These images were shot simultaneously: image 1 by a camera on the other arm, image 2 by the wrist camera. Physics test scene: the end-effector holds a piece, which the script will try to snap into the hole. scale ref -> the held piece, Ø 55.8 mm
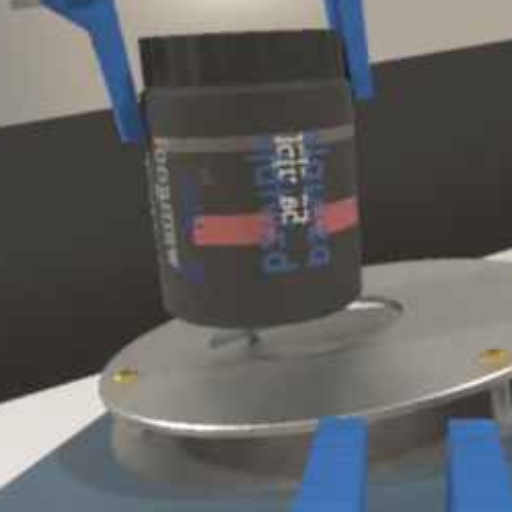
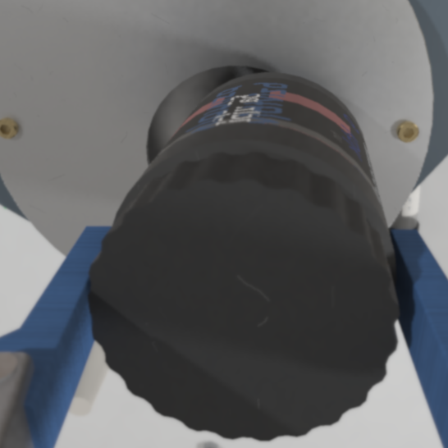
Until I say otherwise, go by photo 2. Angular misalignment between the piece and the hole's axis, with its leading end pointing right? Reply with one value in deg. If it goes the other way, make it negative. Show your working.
Leading end at [271, 164]
50 mm back along its center line: [253, 251]
If it were straight, that would be at [278, 260]
The difference has a component of 25.2 px left
At about 4.78 px/mm, that's 25.2 / 4.78 = 5.3 mm
Its back end leans asin(5.3 / 50) = 6° that way, so its leading end points right
=> 6
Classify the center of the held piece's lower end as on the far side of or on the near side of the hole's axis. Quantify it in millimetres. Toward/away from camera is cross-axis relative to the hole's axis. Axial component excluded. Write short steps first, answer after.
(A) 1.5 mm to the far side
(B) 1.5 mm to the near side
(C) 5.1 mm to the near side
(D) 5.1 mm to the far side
Photo 2: leading end at [271, 164], hole at [236, 155]
Photo 1: leading end at [265, 301], hole at [306, 325]
Let g be the gap along the axis, d the offset away from photo 2's camera, and s the offset to the right in photo 2
s ≈ 10.7 mm
In photo 2 it looks 1.8 mm out along the axis: 0.39 g + 0.92 d - 0.08 s = 1.8
In photo 1 it looks 8.9 mm out along the axis: 0.96 g + 0.27 d - 0.05 s = 8.9
Solving: g = 10.2 mm, d = -1.5 mm
=> B
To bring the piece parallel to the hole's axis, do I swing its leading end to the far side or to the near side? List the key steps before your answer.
If it were straight, the piece would be seen about 24° from end-on
It's seen about 22° from end-on
Its back end leans 24 - 22 = 2° to the near side, so its leading end points to the far side
=> Near side
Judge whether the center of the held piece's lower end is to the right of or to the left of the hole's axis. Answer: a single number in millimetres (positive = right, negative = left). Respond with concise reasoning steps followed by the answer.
Leading end at [271, 164], hole at [236, 155]
Gap along the axis ≈ 10.2 mm
Pushed straight in, it lands at [270, 150]
Its miss has a component of 33.9 px right
Scale that way ≈ 3.18 px/mm
Offset = 33.9 / 3.18 = 10.7 mm
=> 10.7
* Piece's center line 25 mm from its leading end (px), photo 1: [257, 215]
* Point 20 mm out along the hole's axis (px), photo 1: [293, 259]
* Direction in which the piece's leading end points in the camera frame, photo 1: [0.05, 0.96, 0.27]
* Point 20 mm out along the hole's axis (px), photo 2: [234, 182]
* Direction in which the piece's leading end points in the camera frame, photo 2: [0.12, -0.36, 0.93]
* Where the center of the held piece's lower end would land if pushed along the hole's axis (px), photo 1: [272, 335]
